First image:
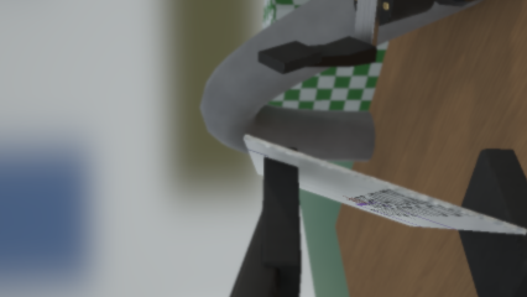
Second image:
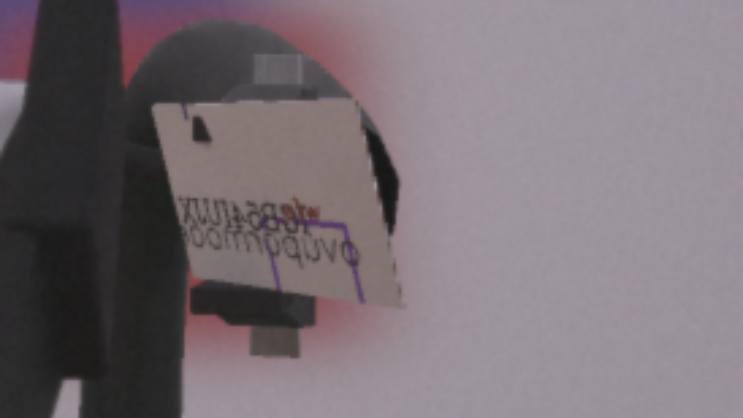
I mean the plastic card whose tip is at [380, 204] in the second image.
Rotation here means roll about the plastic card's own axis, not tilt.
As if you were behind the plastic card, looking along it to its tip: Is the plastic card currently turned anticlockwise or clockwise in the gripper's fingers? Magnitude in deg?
clockwise, 18°

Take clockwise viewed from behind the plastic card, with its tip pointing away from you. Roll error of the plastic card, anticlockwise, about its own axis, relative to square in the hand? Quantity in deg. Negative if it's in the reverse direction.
-18
